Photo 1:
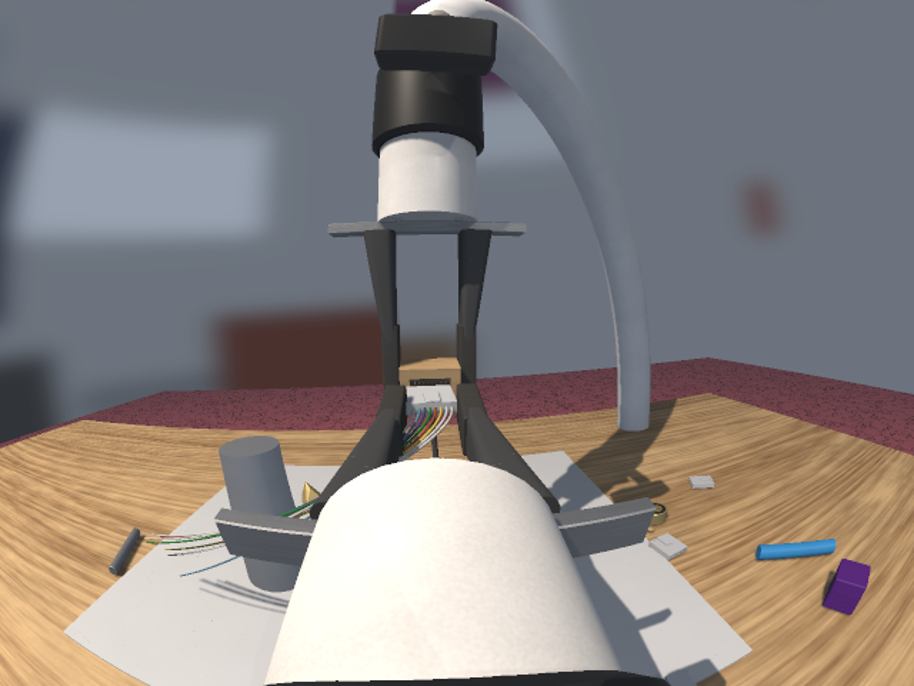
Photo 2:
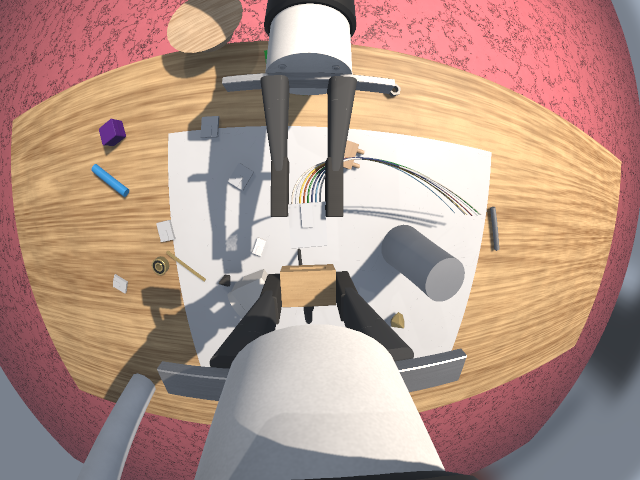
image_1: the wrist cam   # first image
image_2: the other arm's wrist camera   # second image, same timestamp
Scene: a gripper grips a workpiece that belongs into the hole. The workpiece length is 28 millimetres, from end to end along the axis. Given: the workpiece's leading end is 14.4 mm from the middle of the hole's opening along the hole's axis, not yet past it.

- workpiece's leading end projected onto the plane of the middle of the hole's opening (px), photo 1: [427, 381]
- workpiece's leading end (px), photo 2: [309, 246]
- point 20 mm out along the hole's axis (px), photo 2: [306, 237]
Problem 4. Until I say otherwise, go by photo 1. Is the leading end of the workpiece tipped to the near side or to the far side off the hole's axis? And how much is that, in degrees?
2° to the far side
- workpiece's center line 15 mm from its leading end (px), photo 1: [430, 399]
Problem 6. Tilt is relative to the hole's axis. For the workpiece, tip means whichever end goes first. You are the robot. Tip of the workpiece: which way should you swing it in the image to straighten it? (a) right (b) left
a
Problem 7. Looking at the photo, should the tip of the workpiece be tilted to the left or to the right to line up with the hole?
To the right.
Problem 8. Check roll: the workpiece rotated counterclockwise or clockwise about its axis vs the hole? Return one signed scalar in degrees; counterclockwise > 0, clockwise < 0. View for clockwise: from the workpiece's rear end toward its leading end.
0
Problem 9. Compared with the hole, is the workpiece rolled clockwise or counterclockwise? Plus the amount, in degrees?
0°
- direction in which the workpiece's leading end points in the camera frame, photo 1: [-0.15, -0.18, 0.97]
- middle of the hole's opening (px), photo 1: [430, 383]
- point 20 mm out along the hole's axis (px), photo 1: [431, 395]
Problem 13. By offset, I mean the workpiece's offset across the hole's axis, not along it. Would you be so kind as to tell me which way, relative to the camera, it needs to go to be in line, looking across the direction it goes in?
Away from the camera
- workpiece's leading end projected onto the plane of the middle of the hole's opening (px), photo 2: [310, 268]
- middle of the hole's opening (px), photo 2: [307, 267]
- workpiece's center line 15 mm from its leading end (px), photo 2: [307, 223]
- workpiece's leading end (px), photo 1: [428, 390]
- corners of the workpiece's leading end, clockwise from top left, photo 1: [406, 386], [449, 384], [449, 393], [406, 395]
